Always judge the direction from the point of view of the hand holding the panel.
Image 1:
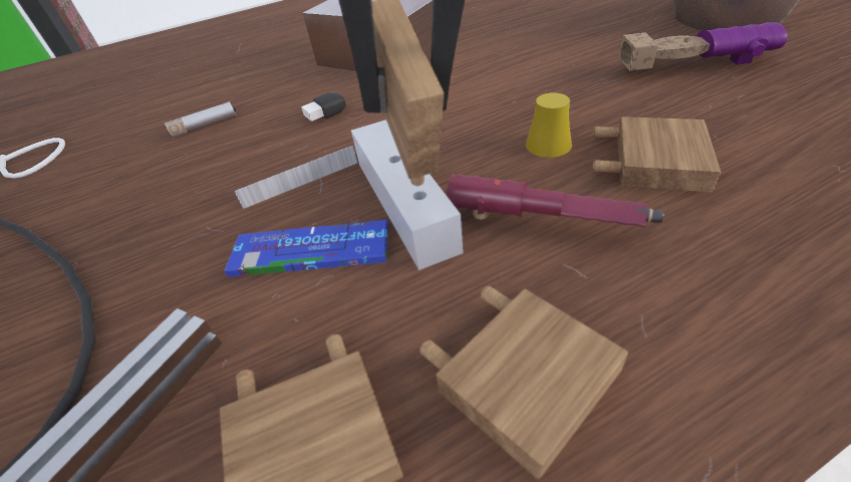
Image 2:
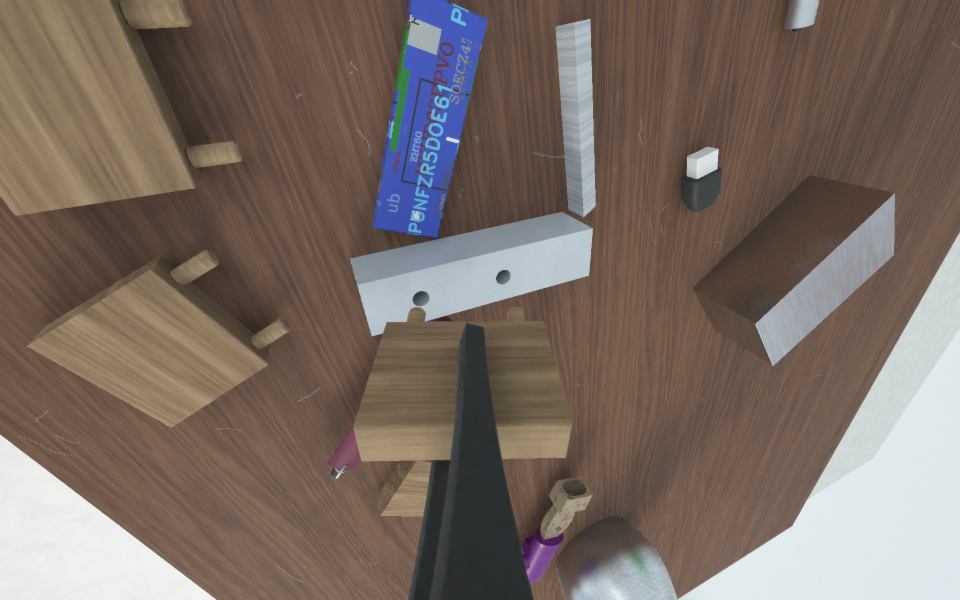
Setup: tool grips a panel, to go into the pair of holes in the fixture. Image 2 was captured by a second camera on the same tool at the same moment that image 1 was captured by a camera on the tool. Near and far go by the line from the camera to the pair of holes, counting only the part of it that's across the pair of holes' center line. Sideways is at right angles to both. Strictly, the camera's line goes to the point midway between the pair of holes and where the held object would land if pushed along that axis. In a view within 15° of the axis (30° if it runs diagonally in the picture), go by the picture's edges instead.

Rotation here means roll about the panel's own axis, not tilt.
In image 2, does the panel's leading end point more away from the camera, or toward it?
Away
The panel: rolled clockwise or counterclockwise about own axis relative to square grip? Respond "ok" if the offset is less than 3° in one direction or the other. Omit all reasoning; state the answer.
Counterclockwise
